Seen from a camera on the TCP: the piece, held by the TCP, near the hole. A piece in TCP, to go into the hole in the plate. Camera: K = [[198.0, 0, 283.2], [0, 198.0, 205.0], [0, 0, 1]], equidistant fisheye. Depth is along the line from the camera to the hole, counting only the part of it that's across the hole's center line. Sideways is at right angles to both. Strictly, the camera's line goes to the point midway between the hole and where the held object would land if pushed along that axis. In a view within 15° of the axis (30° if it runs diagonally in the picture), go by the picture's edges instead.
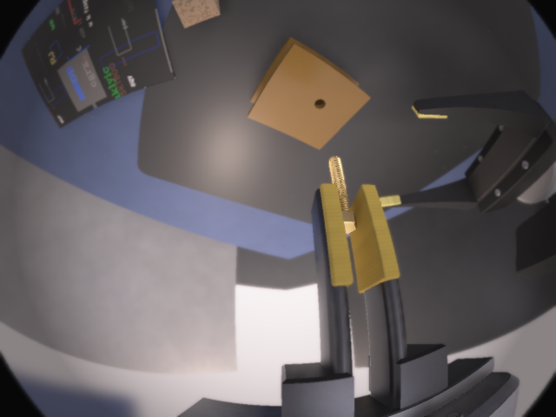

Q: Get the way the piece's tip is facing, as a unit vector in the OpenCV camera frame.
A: [0.05, -0.81, 0.58]

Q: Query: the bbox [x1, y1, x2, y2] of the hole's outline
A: [314, 99, 325, 108]

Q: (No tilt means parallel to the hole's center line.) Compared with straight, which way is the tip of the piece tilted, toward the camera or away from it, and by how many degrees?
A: Away from the camera, 5°

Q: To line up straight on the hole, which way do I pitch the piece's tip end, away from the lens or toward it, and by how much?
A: Toward the lens, 5°

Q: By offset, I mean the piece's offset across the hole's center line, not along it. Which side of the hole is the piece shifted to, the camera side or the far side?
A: The far side, 4.3 mm.

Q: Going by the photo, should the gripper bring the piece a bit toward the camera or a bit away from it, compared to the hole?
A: A bit toward the camera, 4.3 mm.

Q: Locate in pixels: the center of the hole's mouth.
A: (320, 104)

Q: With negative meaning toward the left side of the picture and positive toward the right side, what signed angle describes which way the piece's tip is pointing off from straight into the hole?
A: +4°

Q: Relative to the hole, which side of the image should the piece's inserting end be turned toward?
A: Left

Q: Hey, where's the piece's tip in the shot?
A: (334, 160)

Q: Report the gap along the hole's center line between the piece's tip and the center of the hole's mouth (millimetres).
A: 41.0

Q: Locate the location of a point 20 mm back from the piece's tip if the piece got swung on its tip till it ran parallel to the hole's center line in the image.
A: (345, 198)

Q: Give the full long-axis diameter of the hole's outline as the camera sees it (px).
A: 11

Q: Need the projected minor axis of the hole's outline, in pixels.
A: 10

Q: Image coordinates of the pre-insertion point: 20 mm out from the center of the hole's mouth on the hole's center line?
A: (327, 123)

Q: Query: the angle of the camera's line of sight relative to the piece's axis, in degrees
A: 42

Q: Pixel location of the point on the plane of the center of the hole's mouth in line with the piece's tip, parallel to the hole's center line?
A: (317, 111)
